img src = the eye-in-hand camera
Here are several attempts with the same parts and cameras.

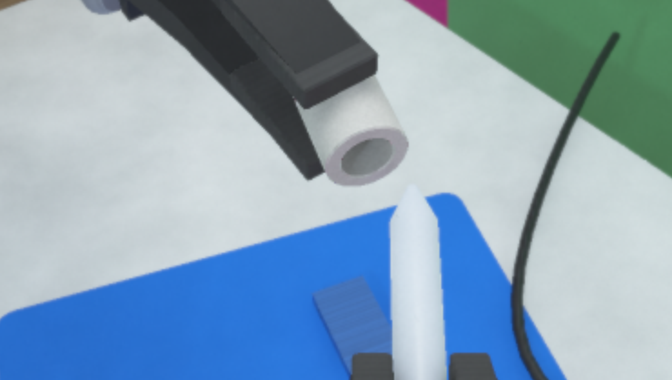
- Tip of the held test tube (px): (412,188)
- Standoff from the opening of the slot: 20.8 mm

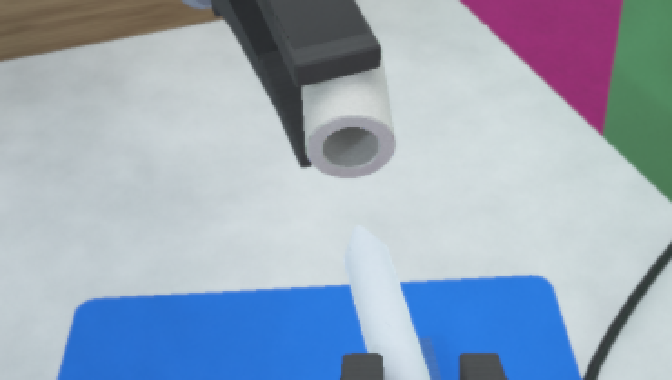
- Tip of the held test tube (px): (358,230)
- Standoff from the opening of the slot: 20.4 mm

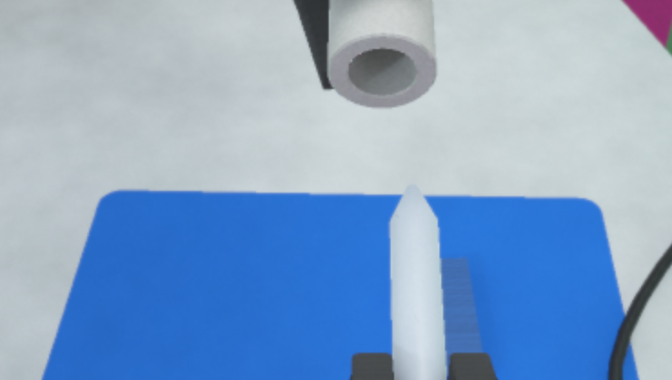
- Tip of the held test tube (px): (412,188)
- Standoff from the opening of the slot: 6.7 mm

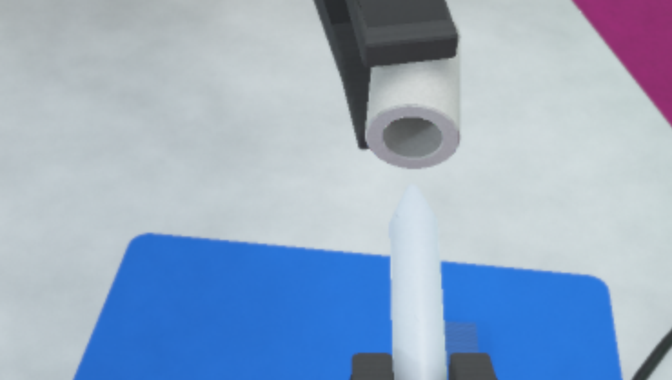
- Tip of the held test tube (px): (412,188)
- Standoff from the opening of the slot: 14.0 mm

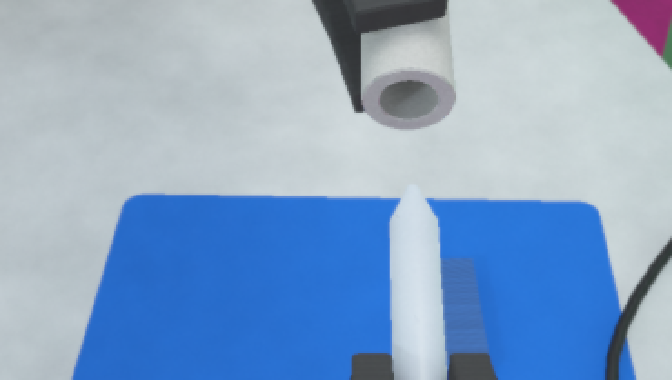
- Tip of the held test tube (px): (412,188)
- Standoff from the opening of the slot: 21.2 mm

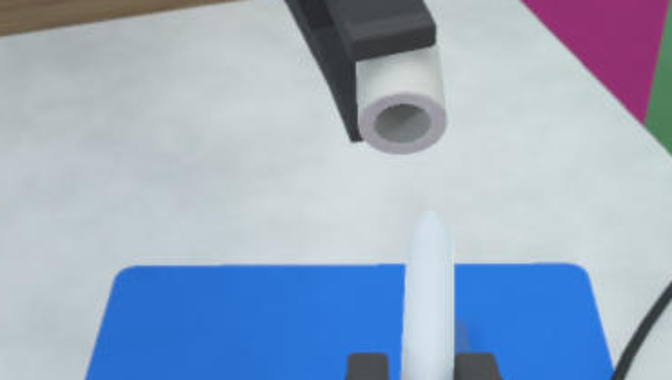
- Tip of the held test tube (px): (431,214)
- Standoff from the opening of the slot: 24.4 mm
